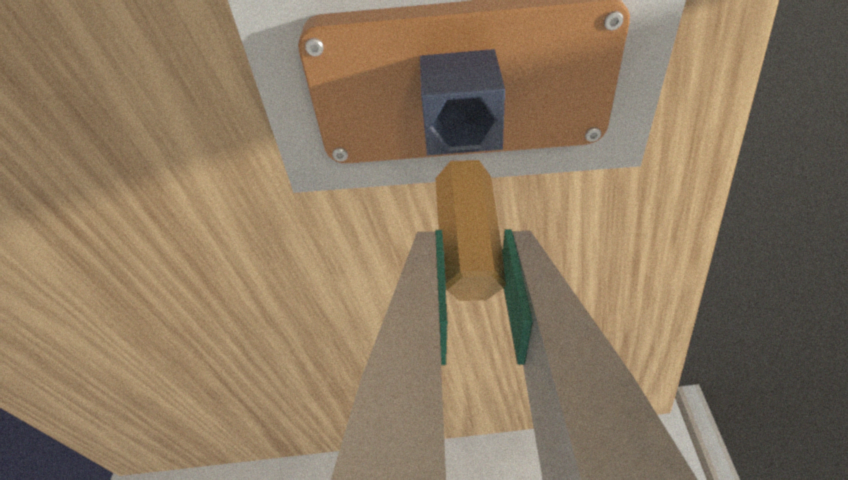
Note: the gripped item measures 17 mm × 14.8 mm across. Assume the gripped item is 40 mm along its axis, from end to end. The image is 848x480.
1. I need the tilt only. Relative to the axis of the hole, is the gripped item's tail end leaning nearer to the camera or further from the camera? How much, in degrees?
further, 10°
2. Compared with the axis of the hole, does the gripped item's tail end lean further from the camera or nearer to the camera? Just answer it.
further
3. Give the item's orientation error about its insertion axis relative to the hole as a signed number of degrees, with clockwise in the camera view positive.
4°
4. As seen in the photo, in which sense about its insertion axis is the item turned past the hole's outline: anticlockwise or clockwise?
clockwise
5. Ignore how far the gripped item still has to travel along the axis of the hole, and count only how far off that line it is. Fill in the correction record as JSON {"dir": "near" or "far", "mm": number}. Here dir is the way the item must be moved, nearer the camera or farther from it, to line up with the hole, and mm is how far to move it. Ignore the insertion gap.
{"dir": "near", "mm": 14}
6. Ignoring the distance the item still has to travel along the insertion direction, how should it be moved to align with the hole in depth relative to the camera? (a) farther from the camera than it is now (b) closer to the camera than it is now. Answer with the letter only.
b
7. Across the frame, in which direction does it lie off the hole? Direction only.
left
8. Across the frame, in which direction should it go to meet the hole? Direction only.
right
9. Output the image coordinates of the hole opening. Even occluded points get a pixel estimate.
[464, 124]
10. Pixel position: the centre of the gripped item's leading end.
[462, 174]
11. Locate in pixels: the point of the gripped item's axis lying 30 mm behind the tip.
[472, 257]
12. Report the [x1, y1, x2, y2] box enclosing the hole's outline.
[434, 99, 494, 148]
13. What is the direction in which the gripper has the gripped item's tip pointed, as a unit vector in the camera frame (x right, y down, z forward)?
[-0.04, -0.82, 0.57]
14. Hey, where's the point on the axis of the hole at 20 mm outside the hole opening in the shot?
[469, 167]
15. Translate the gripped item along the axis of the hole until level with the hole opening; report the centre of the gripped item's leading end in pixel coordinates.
[461, 163]
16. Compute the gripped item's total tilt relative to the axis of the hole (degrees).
10°
